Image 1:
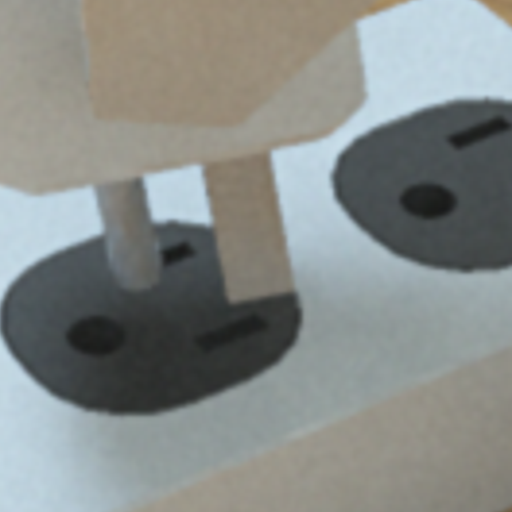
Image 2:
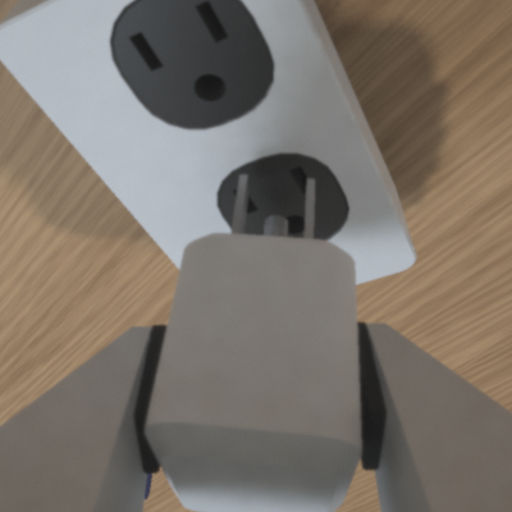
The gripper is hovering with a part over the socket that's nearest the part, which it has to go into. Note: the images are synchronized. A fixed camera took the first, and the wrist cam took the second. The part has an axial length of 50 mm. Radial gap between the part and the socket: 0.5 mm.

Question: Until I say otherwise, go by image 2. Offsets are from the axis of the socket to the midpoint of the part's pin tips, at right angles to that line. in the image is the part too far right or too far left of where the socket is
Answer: too far left
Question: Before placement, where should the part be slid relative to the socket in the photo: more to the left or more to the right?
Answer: It should be slid more to the right.
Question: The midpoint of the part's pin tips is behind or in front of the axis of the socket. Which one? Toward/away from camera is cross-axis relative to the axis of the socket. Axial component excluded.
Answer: in front
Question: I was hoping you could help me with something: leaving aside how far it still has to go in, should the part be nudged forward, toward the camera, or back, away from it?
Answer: back
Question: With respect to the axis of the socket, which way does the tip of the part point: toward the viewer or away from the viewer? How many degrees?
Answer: toward, 8°
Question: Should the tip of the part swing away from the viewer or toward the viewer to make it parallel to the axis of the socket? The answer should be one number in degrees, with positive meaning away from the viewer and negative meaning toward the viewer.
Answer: 8
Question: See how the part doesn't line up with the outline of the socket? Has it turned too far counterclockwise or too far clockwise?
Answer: clockwise
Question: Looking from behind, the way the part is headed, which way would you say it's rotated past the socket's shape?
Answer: Clockwise.
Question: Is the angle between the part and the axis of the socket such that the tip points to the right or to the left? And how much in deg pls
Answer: right, 6°
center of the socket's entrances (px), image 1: (149, 314)
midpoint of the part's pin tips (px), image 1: (200, 267)
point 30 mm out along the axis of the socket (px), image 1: (144, 62)
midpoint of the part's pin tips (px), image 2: (277, 202)
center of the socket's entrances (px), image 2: (283, 207)
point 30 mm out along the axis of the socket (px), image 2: (291, 332)
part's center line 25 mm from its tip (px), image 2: (266, 320)
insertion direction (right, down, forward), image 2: [-0.01, -0.60, 0.80]
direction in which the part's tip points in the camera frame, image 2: [0.10, -0.71, 0.70]
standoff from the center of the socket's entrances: 4.0 mm
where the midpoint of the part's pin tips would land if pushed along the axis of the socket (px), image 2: (276, 189)
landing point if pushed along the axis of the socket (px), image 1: (200, 299)
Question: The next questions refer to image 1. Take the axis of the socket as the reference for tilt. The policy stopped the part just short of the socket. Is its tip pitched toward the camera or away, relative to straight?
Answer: Its tip is pitched toward the camera.
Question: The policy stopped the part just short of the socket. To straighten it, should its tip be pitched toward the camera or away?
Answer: Its tip should be pitched away from the camera.
